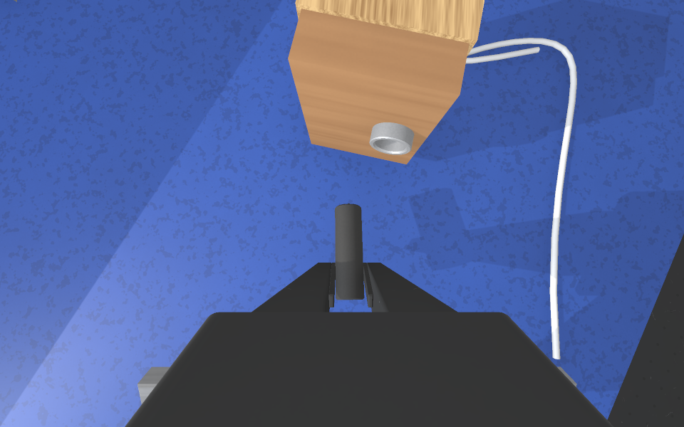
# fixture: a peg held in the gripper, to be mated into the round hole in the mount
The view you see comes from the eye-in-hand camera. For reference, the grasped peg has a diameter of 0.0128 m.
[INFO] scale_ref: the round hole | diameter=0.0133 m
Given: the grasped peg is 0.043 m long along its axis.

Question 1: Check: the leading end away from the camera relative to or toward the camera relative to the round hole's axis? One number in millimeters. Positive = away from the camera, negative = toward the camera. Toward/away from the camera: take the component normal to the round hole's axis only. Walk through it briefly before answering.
Leading end at (348, 207), round hole at (389, 147)
Gap along the axis ≈ 26.6 mm
Pushed straight in, it lands at (359, 156)
Its miss has a component of 14.7 px away from the camera
Scale that way ≈ 0.77 px/mm
Offset = 14.7 / 0.77 = 19.1 mm
Answer: 19.1
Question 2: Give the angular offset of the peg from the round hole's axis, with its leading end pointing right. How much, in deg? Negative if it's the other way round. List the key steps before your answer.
Leading end at (348, 207)
30 mm back along its center line: (349, 269)
If it were straight, that would be at (334, 268)
The difference has a component of 15.0 px right
At about 2.14 px/mm, that's 15.0 / 2.14 = 7.0 mm
Its back end leans asin(7.0 / 30) = 13° that way, so its leading end points left
Answer: -13
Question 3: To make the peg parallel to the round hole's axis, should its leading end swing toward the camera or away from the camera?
Toward
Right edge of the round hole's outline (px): (405, 150)
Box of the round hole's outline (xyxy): [374, 140, 405, 153]
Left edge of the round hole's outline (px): (374, 143)
